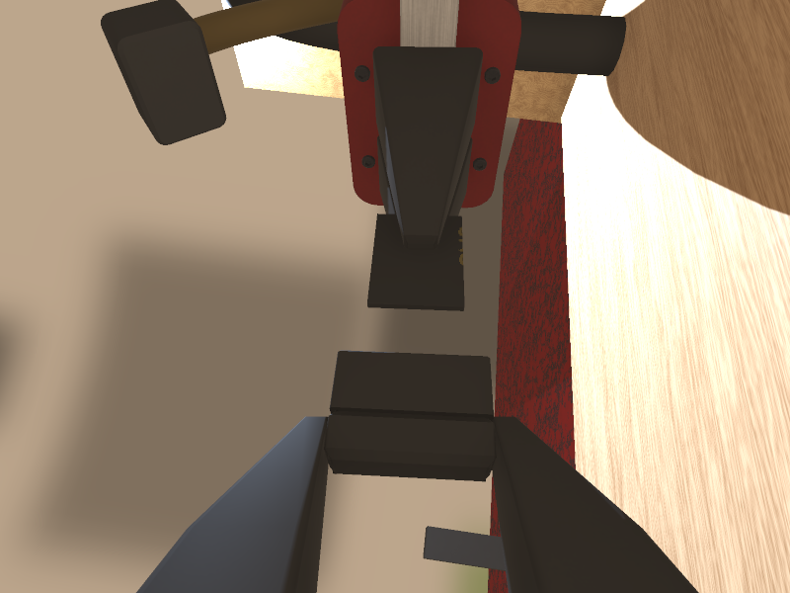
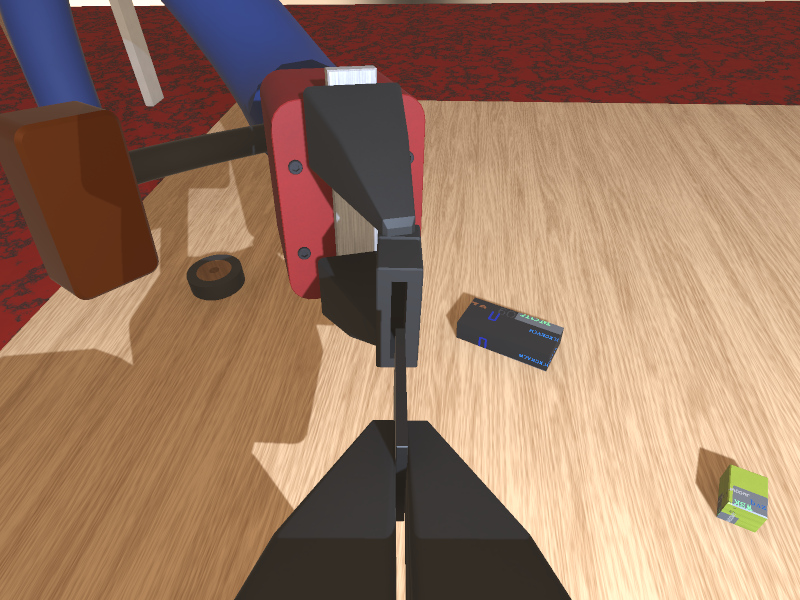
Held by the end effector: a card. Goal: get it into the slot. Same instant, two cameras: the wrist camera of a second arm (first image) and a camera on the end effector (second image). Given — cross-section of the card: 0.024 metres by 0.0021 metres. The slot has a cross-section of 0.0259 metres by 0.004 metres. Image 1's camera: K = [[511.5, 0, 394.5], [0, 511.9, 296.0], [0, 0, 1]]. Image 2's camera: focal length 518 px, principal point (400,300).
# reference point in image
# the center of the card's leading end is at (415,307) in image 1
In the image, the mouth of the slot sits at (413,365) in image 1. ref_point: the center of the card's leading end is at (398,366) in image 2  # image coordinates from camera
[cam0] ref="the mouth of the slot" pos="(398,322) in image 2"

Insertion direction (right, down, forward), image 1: [-0.06, 0.79, -0.61]
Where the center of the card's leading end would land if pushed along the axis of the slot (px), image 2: (398,322)
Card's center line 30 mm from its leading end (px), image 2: (400,477)
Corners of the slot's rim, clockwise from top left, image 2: (391,281), (407,282), (404,358), (389,358)
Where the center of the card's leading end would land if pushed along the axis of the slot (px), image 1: (413,365)
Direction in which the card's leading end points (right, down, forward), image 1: [-0.06, 0.79, -0.61]
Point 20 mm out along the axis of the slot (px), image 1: (416,296)
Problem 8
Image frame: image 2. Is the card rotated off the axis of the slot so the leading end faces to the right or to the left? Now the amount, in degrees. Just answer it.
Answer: 0 deg
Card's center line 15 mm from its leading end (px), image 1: (417,261)
